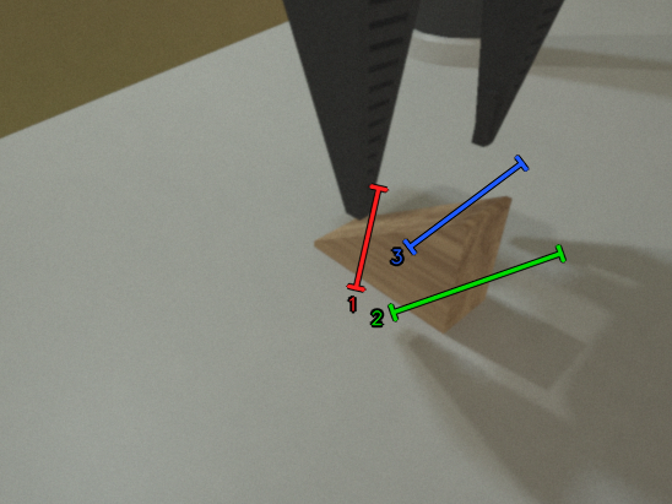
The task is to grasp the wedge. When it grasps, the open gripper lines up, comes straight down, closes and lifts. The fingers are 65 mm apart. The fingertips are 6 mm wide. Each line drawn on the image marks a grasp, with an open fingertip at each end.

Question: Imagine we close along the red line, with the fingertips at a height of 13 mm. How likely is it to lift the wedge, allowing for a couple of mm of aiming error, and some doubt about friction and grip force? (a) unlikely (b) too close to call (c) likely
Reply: a
